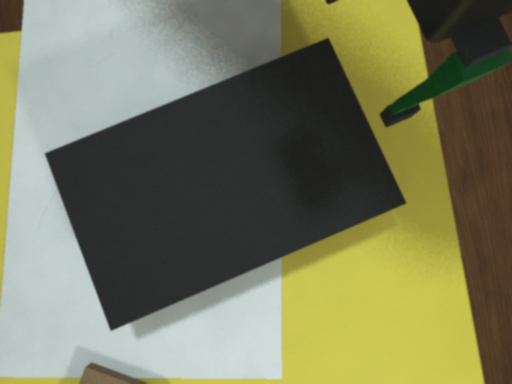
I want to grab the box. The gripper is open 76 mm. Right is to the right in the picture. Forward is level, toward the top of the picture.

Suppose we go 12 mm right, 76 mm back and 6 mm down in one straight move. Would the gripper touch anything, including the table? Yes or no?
No
